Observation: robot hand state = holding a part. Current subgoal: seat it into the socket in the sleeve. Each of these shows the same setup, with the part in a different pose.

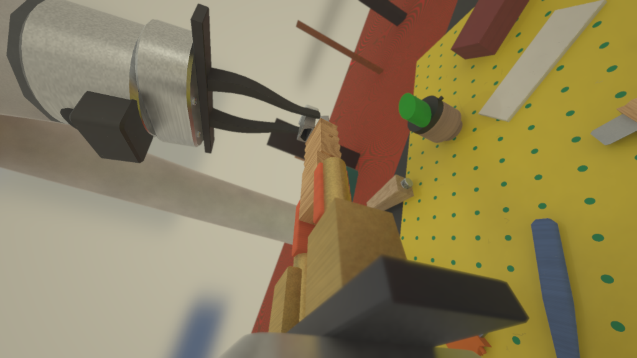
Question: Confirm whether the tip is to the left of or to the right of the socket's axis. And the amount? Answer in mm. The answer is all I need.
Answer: right, 10.7 mm

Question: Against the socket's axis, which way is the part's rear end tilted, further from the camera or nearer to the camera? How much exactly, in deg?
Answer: nearer, 15°

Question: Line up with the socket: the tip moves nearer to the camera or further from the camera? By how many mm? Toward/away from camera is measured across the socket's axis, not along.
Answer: further, 26.2 mm

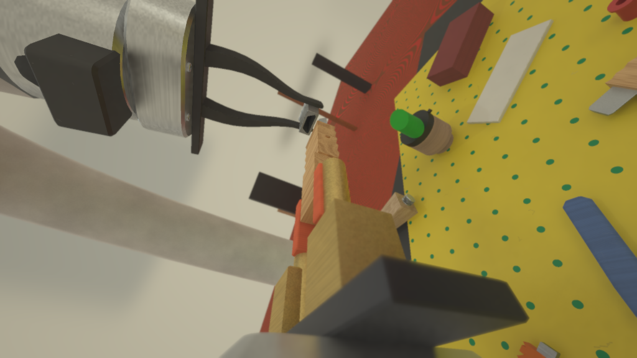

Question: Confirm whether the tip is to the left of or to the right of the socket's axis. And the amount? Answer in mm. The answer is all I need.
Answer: right, 8.5 mm

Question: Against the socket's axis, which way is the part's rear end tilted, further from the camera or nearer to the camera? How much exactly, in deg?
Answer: nearer, 2°

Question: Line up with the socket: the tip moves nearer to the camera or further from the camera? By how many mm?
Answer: further, 4.8 mm
